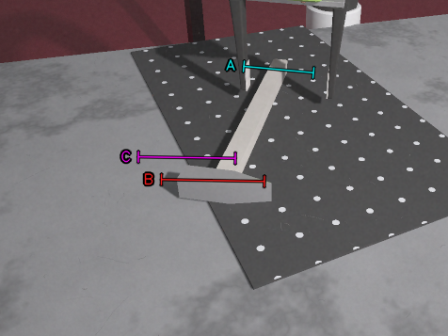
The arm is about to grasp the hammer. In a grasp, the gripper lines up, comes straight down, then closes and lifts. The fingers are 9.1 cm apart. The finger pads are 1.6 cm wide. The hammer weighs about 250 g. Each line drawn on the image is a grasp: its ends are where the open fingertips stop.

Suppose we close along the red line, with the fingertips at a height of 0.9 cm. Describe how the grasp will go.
It's held firmly, and lifts cleanly.
